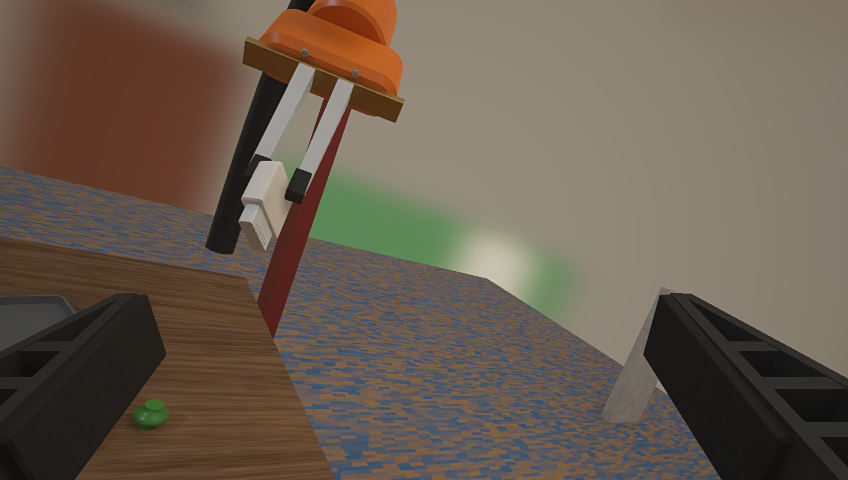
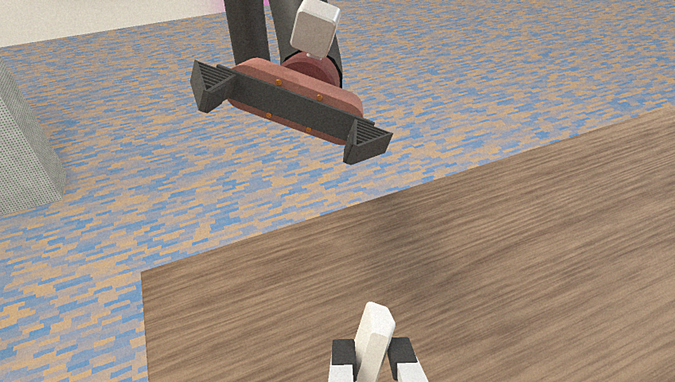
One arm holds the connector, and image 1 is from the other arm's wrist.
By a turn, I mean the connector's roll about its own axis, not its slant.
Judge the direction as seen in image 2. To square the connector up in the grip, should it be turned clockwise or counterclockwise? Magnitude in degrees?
counterclockwise, 21°
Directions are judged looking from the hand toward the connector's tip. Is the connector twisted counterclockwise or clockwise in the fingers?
clockwise
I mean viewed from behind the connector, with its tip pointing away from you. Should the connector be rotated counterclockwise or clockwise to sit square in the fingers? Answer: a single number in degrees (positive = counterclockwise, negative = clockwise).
21
